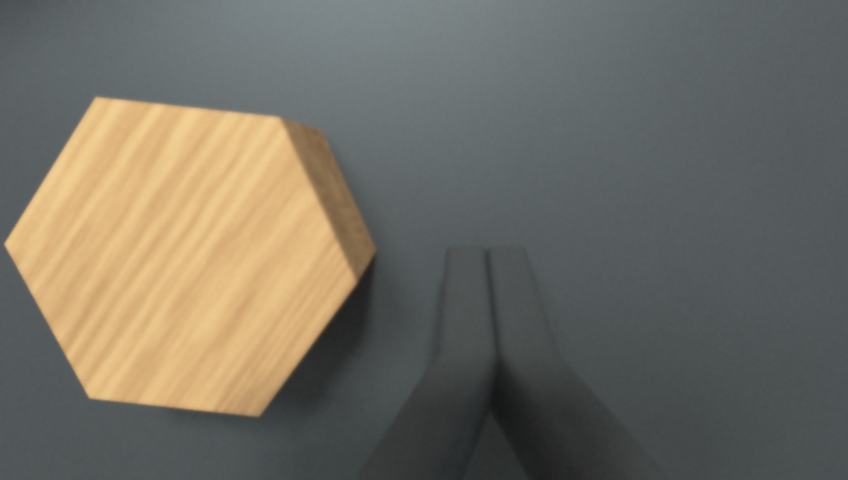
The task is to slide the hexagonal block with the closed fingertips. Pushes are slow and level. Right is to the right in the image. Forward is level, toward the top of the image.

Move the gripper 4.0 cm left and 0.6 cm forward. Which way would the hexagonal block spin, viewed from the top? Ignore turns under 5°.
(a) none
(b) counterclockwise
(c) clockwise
a

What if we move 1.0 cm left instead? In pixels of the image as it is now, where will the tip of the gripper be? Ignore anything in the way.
(432, 281)
